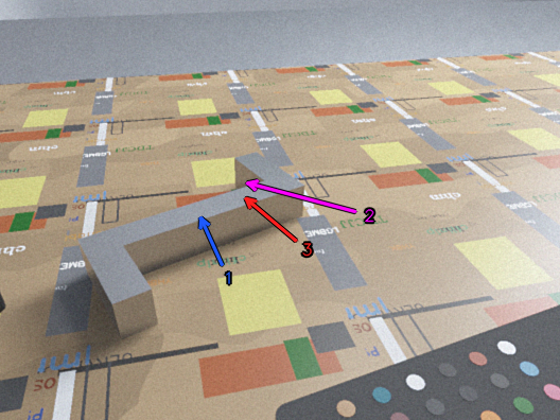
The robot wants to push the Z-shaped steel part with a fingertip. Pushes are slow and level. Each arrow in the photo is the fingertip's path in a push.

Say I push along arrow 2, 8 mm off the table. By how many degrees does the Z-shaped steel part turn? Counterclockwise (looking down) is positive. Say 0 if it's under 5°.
18
